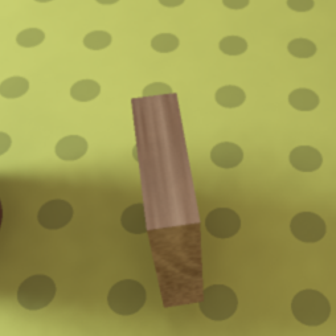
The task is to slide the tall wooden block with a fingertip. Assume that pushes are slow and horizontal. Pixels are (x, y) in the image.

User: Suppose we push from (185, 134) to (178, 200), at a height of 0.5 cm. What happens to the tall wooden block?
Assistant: It slides along with almost no turn.

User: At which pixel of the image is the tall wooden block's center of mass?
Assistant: (169, 207)

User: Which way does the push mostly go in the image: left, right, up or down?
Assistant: down
